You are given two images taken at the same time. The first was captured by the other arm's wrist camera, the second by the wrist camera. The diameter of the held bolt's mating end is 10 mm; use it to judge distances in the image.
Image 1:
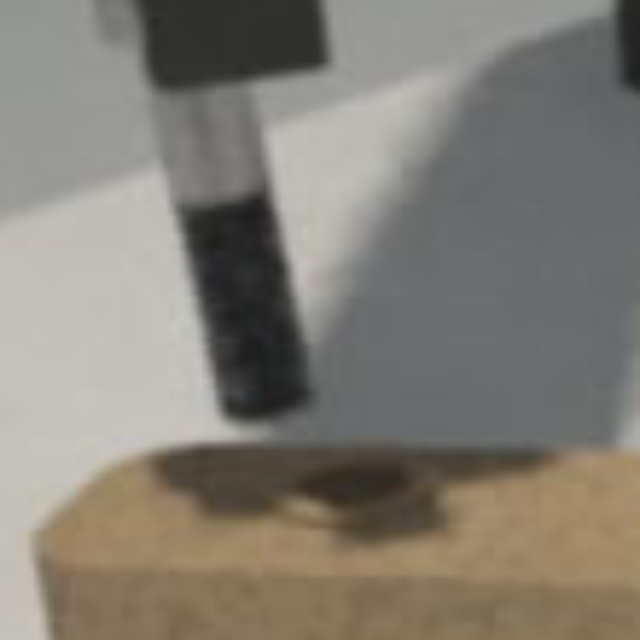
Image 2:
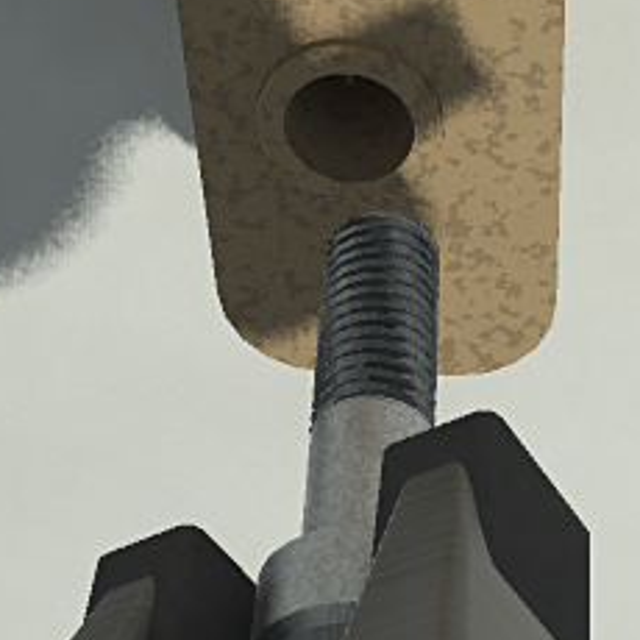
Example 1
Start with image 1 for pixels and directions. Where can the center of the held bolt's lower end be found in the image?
(268, 408)
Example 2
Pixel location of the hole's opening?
(353, 482)
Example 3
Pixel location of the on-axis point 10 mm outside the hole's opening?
(340, 385)
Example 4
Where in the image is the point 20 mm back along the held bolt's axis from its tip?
(225, 208)
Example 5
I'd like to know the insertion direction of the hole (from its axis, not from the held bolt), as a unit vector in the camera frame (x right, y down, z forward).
[0.09, 0.88, 0.46]
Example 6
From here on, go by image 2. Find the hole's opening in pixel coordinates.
(349, 129)
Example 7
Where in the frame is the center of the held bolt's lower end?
(383, 251)
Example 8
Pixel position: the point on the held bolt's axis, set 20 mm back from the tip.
(373, 420)
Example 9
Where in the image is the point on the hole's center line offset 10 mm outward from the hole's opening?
(338, 199)
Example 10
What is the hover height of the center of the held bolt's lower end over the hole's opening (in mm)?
9
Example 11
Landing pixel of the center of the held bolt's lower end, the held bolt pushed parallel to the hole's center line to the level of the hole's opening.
(391, 189)
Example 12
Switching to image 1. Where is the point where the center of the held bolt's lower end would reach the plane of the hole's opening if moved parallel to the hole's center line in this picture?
(281, 494)
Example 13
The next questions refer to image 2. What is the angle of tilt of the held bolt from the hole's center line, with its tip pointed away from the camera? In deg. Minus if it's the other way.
-2.9
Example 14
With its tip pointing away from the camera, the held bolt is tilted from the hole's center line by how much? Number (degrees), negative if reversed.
-2.9
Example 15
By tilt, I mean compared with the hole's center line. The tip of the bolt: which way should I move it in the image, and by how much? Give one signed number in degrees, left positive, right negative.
-2.5°
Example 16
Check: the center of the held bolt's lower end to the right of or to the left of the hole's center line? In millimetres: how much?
4 mm right
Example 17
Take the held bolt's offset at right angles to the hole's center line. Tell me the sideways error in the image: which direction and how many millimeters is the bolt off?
Right, 4 mm
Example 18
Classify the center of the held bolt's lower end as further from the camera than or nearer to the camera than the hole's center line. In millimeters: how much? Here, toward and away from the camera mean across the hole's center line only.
6 mm further
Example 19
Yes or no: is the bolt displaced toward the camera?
No
